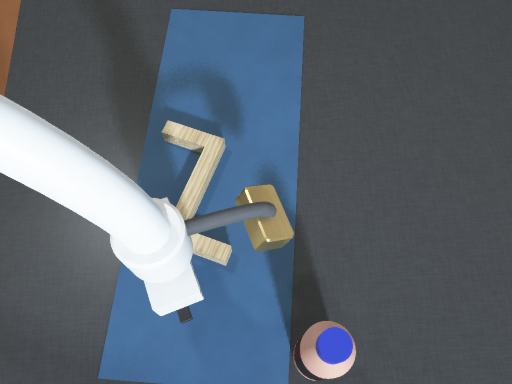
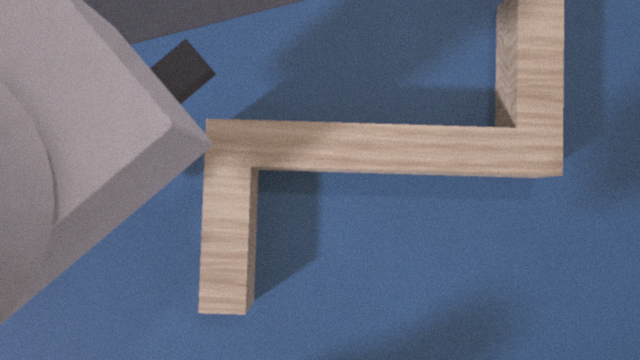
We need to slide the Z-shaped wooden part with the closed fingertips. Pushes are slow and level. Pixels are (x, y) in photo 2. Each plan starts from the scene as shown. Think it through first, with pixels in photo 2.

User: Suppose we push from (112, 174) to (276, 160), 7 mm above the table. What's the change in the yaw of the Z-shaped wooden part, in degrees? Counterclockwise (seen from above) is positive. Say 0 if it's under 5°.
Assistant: Center of mass: (380, 150)
Looking along the push, its line passes 1 mm right of the center of mass.
That leaves almost no lever to turn it.
Answer: 0

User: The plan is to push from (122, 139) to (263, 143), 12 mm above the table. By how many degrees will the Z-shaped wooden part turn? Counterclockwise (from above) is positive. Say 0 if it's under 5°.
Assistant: Center of mass: (380, 150)
Looking along the push, its line passes 1 mm left of the center of mass.
That leaves almost no lever to turn it.
Answer: 0
